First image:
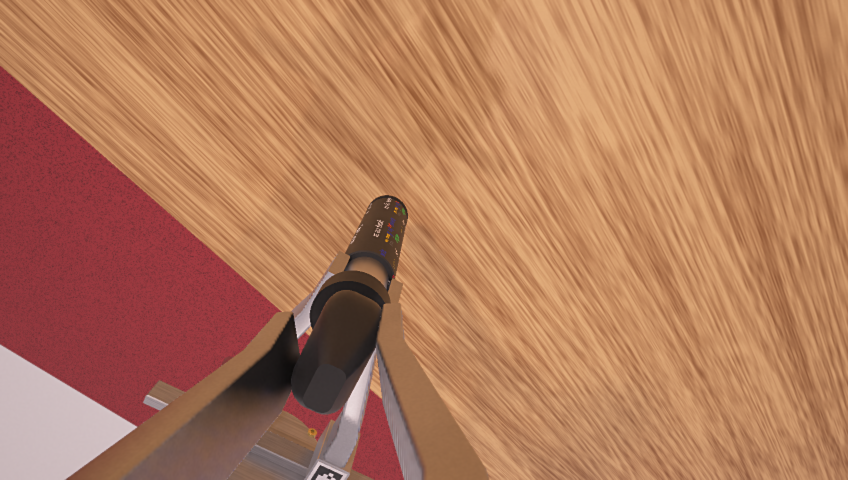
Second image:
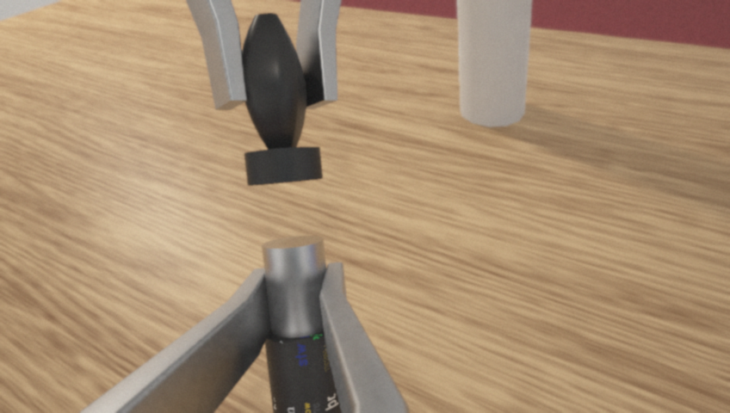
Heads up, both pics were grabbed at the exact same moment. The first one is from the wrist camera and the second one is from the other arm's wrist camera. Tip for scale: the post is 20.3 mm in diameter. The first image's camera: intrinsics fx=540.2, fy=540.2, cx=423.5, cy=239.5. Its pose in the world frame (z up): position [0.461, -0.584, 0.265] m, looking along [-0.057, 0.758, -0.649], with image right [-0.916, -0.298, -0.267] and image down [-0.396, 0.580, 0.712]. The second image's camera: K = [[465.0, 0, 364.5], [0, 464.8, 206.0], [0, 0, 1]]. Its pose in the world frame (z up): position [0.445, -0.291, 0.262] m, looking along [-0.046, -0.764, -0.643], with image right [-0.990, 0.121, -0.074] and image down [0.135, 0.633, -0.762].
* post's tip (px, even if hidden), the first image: [355, 306]
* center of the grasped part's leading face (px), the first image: [353, 305]
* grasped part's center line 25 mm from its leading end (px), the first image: [342, 336]
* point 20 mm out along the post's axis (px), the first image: [347, 329]
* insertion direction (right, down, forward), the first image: [0.02, -0.30, 0.95]
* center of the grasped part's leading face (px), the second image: [285, 182]
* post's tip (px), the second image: [292, 241]
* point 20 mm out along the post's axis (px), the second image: [286, 181]
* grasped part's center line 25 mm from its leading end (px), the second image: [278, 109]
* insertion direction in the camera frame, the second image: [0.09, 0.99, 0.12]
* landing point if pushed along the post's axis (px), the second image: [291, 237]
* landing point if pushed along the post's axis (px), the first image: [361, 284]
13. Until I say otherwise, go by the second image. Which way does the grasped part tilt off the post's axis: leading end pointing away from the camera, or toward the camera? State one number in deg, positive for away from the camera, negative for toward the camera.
-2
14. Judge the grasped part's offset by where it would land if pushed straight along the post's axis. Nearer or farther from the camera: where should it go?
nearer
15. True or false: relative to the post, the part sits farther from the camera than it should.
True
